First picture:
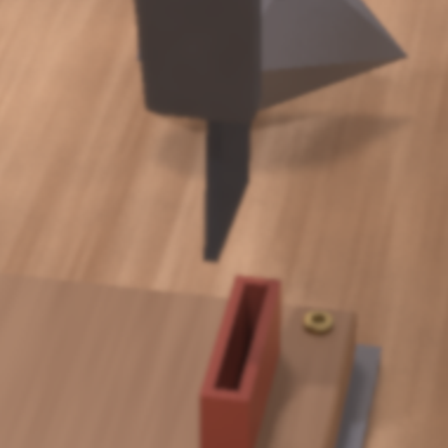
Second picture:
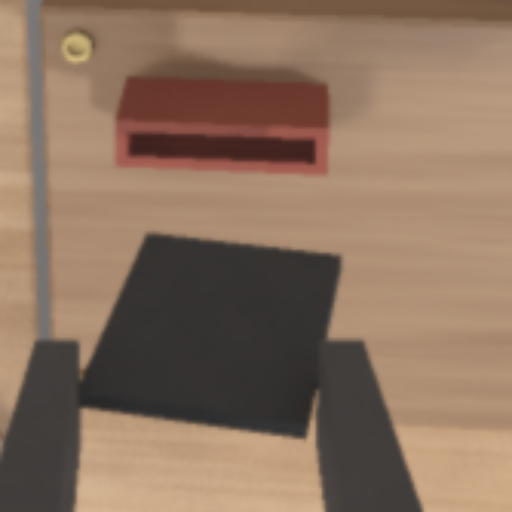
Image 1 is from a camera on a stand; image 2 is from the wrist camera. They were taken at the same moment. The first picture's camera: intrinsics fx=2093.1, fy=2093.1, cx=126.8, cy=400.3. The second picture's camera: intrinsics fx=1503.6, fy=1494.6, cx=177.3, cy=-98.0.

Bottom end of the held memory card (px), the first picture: [227, 221]
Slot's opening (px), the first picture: [241, 335]
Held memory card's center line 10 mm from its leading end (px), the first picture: [228, 156]
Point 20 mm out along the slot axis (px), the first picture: [242, 224]
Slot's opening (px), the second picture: [221, 147]
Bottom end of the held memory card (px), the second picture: [243, 250]
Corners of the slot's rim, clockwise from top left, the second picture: [126, 131], [316, 139], [315, 164], [127, 156]
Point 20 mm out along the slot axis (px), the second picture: [211, 225]
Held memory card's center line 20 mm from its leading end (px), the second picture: [211, 346]
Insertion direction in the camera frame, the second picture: [0.09, -0.32, 0.94]
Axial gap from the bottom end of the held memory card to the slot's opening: 23.1 mm
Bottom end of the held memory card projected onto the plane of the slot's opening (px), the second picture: [251, 158]
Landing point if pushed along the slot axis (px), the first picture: [227, 351]
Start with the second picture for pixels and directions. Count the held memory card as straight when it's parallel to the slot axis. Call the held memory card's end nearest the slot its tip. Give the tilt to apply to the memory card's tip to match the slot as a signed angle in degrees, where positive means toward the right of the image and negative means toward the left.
-7°
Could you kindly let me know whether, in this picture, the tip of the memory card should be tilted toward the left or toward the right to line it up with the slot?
The tip should be tilted toward the left.
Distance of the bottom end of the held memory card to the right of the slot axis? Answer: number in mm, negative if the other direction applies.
+4.2
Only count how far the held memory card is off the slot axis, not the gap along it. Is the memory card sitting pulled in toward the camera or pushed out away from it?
Pushed out away from the camera, 1.0 mm.
